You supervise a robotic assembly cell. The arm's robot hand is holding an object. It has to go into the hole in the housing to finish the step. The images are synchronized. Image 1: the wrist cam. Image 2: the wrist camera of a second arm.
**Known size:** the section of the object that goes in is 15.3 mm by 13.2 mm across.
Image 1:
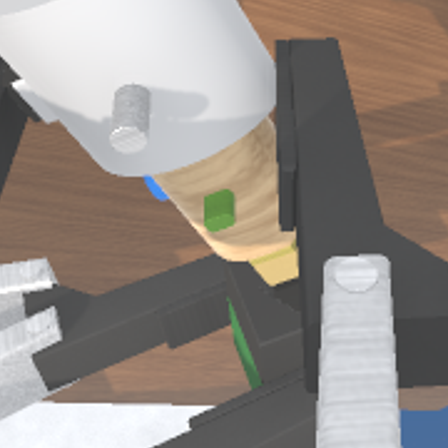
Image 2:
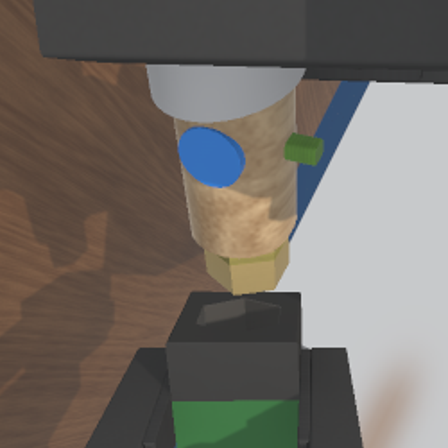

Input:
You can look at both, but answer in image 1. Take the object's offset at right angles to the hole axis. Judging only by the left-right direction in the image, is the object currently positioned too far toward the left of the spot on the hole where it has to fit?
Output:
Yes

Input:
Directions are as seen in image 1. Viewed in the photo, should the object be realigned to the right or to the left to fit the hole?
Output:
Right

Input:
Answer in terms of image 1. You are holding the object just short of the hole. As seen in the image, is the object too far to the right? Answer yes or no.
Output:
No

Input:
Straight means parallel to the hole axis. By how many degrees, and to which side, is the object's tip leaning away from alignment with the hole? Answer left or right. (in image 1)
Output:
20.5 degrees, right

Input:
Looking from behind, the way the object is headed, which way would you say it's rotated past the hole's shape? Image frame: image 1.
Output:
Clockwise.

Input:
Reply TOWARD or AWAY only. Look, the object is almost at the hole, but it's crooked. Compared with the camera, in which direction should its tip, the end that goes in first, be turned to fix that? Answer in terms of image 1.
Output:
TOWARD

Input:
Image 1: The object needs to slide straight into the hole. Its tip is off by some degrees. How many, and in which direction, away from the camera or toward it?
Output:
7.4 degrees, away from the camera.

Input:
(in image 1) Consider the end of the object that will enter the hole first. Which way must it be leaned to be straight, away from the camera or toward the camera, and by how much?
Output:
Toward the camera, 7.4°

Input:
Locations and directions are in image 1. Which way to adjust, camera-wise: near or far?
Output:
Far.

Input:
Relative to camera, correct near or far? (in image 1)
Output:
Far

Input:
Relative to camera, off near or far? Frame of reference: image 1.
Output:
Near
